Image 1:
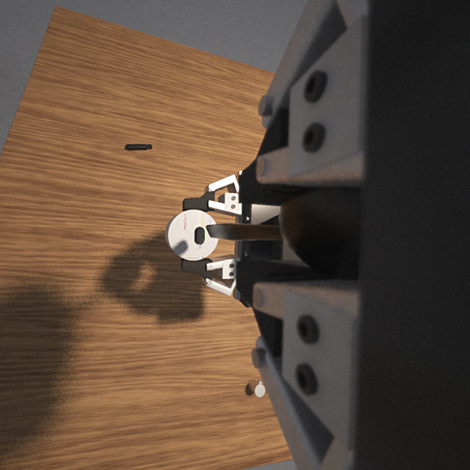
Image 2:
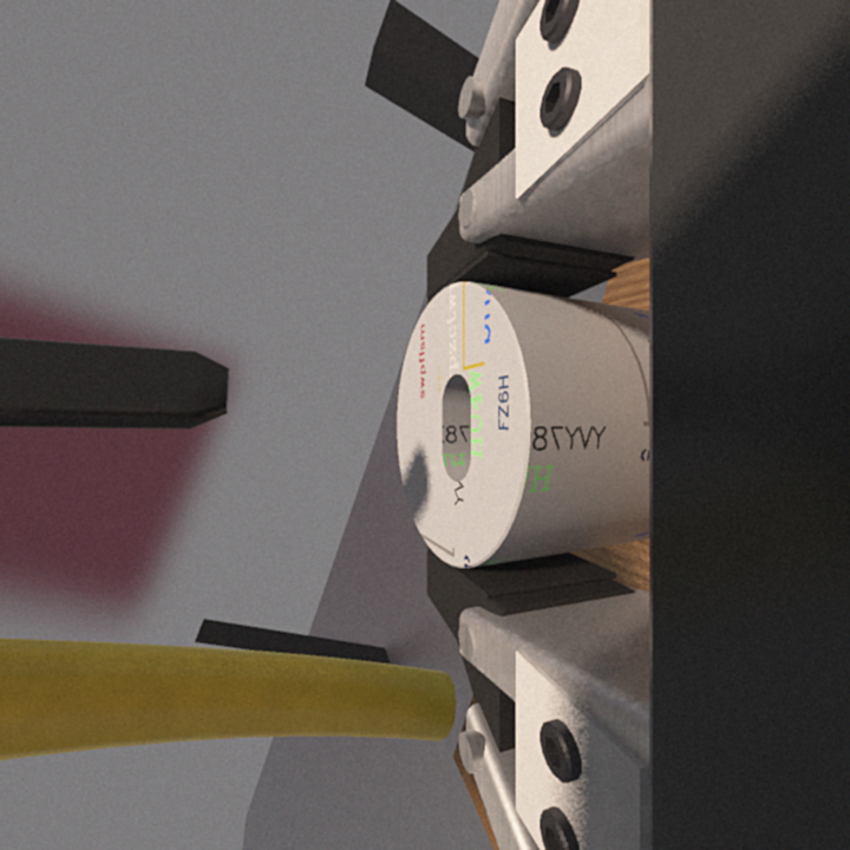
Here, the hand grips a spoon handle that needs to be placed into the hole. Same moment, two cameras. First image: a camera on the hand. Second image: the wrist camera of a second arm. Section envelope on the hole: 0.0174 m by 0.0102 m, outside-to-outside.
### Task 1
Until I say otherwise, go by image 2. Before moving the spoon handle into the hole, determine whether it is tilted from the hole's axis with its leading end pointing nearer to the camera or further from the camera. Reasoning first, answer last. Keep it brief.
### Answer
Leading end at (228, 390)
10 mm back along its center line: (137, 386)
If it were straight, that would be at (136, 387)
The difference has a component of 0.7 px further from the camera
At about 2.06 px/mm, that's 0.7 / 2.06 = 0.3 mm
Its back end leans asin(0.3 / 10) = 2° that way, so its leading end points nearer to the camera
Answer: nearer

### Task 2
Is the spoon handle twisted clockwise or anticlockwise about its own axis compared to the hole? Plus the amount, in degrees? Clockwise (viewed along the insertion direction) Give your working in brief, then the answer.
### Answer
Across its leading end, its midline runs from (227, 412) to (229, 369)
Matched to the hole, that would run from (227, 415) to (228, 365)
So it's rolled about 26° anticlockwise
Answer: anticlockwise, 26°

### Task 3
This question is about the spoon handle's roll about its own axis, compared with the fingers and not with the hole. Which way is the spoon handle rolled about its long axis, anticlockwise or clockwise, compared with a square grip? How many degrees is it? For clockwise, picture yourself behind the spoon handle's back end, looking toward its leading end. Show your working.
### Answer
Across its leading end, its midline runs from (227, 412) to (229, 369)
Square in the fingers, that would run from (227, 415) to (228, 365)
So it's rolled about 26° anticlockwise
Answer: anticlockwise, 26°

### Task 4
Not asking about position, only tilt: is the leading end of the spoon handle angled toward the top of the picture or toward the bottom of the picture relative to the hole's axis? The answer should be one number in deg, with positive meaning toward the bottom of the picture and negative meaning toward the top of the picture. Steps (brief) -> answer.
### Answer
Leading end at (228, 390)
10 mm back along its center line: (137, 386)
If it were straight, that would be at (136, 387)
The difference has a component of 1.1 px toward the top of the picture
At about 8.3 px/mm, that's 1.1 / 8.3 = 0.1 mm
Its back end leans asin(0.1 / 10) = 1° that way, so its leading end points toward the bottom of the picture
Answer: 1

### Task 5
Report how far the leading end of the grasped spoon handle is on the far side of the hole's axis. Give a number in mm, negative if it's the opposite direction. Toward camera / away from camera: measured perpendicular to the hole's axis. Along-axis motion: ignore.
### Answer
0.3
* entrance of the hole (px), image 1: (199, 235)
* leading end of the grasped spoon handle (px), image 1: (208, 231)
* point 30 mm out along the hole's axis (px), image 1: (207, 237)
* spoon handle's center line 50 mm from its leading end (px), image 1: (227, 231)
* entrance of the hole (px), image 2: (455, 427)
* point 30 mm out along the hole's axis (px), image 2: (255, 428)
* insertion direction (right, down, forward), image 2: [0.92, 0.00, 0.40]
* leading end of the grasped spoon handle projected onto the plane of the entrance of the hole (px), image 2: (455, 397)
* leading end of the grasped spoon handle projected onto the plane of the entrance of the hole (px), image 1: (199, 230)
